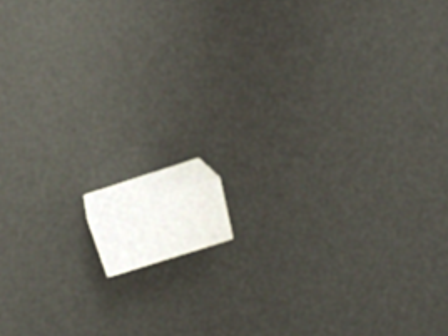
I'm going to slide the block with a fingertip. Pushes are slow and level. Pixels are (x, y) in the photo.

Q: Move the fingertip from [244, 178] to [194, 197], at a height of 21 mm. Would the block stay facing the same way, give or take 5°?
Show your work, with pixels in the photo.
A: In the photo, it goes mostly left.
The center of mass is at [154, 215].
The push's line passes through the center of mass.
Pushing left, through the center of mass, slides it with almost no turn.
Answer: Yes.
